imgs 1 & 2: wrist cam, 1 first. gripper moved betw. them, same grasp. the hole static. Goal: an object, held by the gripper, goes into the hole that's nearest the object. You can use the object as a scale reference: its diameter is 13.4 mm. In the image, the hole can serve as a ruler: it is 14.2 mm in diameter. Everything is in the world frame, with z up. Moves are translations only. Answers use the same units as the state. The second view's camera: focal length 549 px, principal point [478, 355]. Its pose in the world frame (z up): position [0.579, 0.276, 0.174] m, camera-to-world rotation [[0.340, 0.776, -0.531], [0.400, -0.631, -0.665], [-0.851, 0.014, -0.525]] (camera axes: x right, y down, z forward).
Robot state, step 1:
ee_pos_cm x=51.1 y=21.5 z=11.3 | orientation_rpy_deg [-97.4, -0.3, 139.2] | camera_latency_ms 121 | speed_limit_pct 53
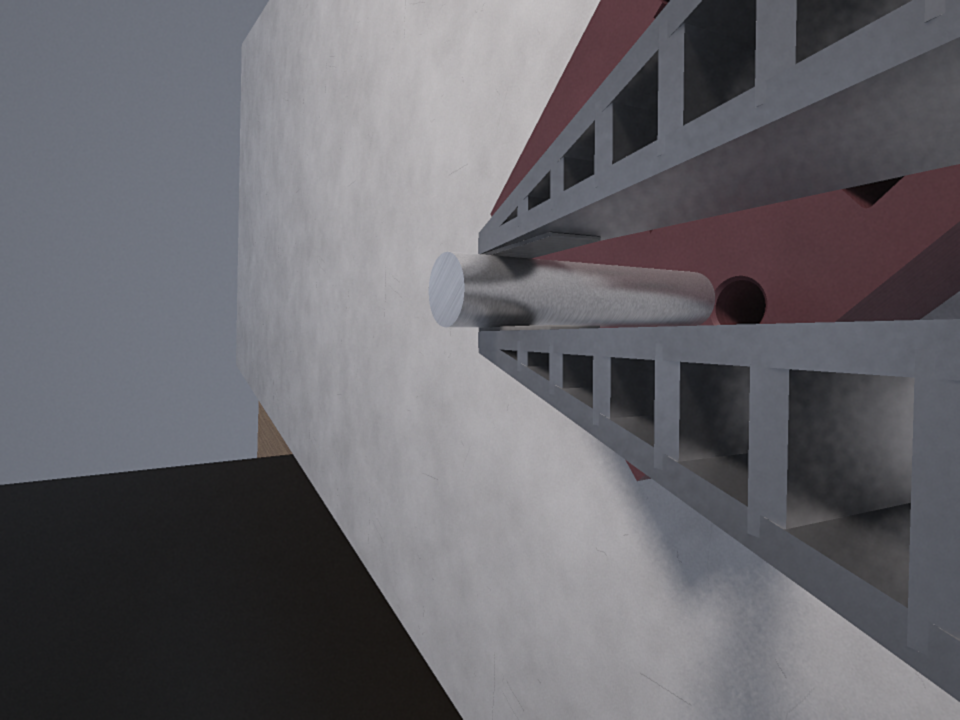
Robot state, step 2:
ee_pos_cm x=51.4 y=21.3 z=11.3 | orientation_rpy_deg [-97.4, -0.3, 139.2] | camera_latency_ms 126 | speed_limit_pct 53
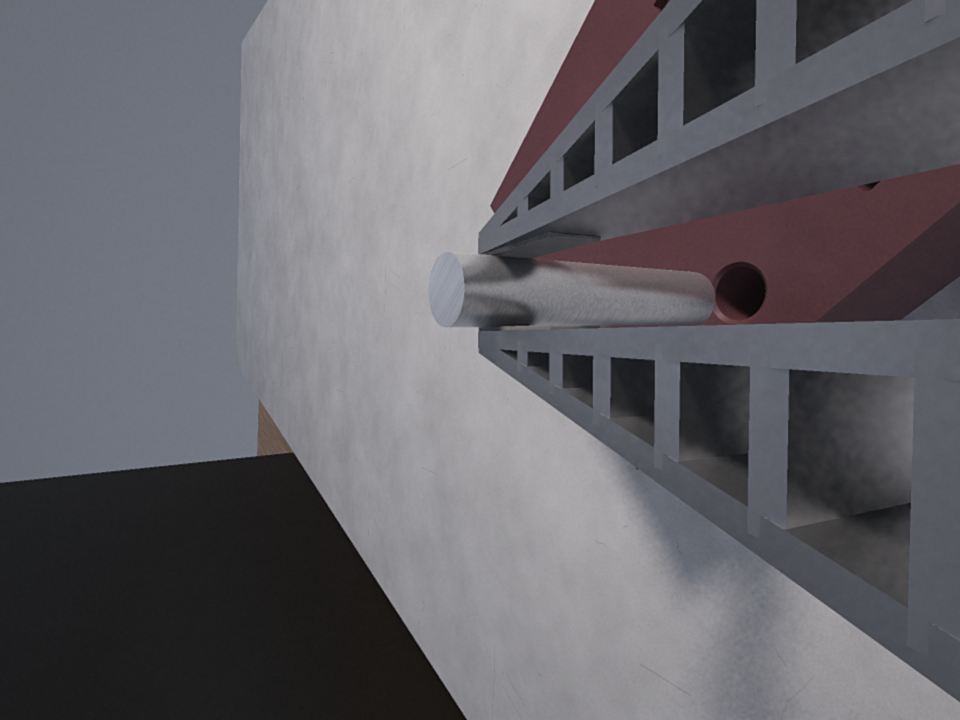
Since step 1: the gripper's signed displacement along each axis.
x=0.3 y=-0.2 z=0.0

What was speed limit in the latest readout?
53%
